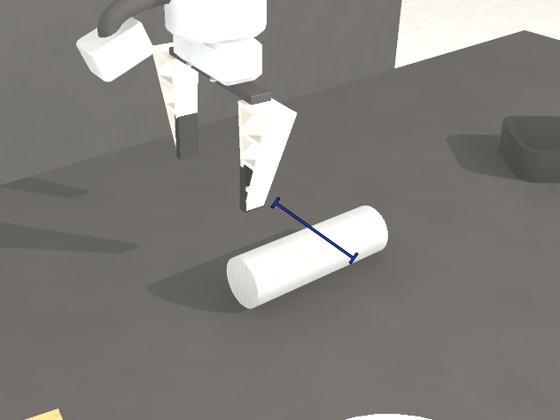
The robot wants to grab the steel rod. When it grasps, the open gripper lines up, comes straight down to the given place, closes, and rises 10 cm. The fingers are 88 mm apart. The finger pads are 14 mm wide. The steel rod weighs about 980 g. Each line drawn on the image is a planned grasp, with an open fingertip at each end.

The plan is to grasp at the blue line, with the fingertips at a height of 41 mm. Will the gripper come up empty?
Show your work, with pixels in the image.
Open fingertips: (275, 202) and (353, 258)
Way in: clear.
Between the pads: nothing. They close 4 mm short of it.
Answer: Yes
